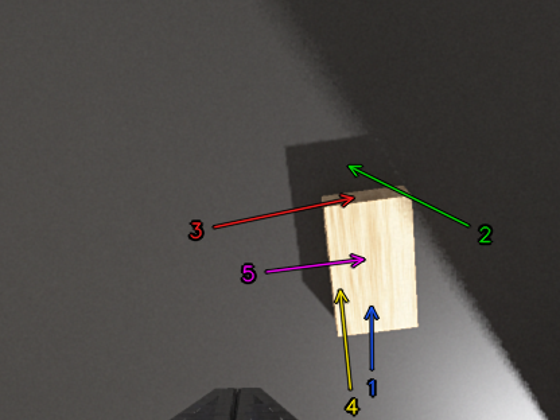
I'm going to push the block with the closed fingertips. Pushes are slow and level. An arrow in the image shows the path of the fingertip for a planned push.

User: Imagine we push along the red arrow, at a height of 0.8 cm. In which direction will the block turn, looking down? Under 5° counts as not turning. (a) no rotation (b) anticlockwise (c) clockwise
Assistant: c

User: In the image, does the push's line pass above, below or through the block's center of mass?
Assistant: Above it

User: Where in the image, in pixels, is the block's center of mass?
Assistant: (370, 262)

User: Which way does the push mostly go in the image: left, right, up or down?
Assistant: right
